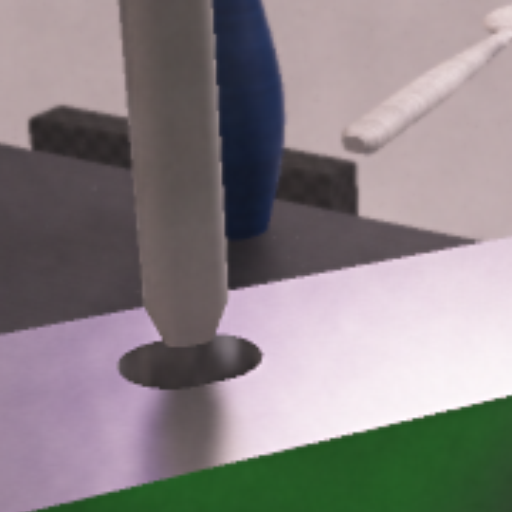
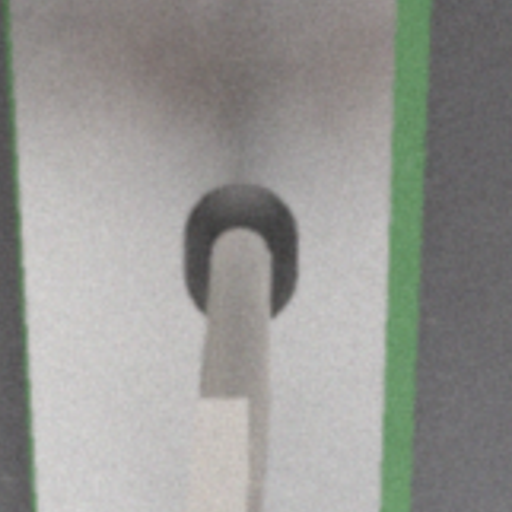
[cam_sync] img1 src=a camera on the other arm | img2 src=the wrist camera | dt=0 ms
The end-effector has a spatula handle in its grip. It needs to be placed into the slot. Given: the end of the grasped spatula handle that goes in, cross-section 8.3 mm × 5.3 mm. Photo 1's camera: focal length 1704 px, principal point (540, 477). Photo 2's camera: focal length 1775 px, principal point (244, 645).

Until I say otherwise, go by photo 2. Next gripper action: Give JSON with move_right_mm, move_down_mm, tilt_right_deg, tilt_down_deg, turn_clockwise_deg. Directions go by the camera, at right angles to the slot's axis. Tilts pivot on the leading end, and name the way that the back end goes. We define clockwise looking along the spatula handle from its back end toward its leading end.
{"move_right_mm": 0.0, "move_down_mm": 0.0, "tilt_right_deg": 0, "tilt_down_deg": 0, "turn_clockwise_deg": 0}

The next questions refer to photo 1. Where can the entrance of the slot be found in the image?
(190, 360)

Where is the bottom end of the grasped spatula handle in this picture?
(189, 338)

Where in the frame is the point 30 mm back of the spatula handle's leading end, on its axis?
(168, 36)

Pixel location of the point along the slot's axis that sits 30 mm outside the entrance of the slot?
(169, 61)

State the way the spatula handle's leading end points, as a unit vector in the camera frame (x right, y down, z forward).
[-0.04, 0.87, 0.49]

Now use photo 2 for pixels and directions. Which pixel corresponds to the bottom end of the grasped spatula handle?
(240, 262)

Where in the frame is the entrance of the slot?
(241, 256)

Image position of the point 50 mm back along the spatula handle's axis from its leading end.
(234, 432)

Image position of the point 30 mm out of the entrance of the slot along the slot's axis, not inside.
(237, 343)

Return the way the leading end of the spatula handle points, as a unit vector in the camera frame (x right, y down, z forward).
[0.01, -0.44, 0.90]

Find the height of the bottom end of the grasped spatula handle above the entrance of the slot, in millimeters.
2.4 mm

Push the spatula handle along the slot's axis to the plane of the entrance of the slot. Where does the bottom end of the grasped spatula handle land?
(241, 256)

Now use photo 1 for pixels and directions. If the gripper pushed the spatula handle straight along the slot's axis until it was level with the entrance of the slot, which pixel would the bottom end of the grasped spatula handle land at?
(190, 360)

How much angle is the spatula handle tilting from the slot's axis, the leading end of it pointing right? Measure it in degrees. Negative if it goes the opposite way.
0

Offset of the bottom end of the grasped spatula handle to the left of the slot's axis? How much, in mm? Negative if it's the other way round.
0.0
